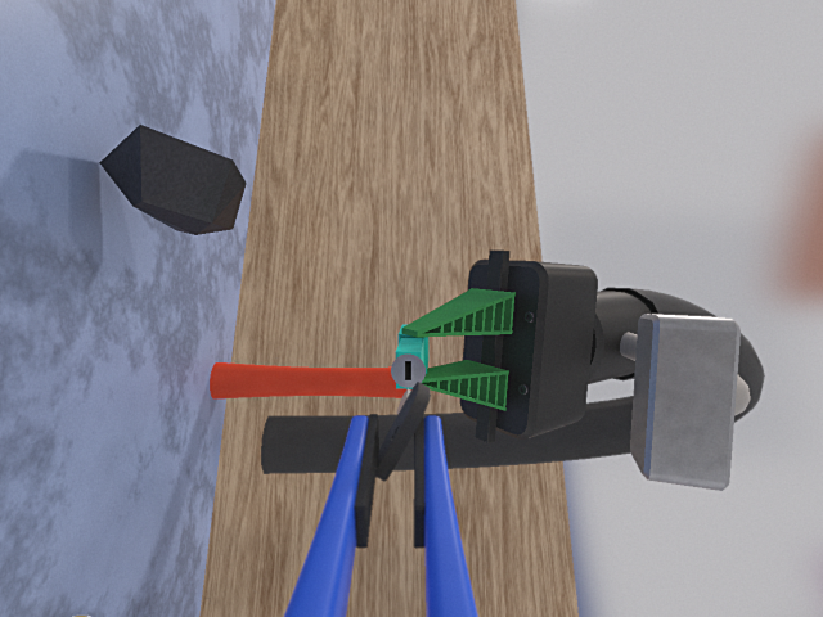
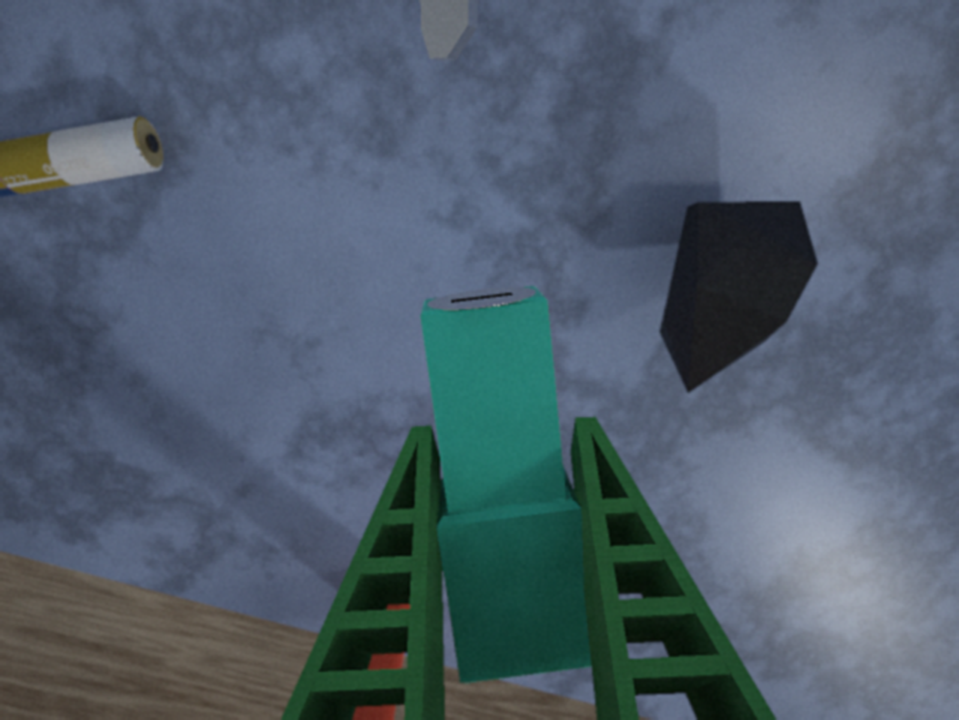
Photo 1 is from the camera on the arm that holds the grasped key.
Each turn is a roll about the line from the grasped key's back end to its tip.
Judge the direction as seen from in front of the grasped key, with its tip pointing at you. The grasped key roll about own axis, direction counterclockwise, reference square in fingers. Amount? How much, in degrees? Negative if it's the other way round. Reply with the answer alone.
29
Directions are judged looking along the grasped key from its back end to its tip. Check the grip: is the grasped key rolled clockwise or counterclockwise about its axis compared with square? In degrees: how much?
29° clockwise
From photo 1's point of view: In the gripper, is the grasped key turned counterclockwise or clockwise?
clockwise
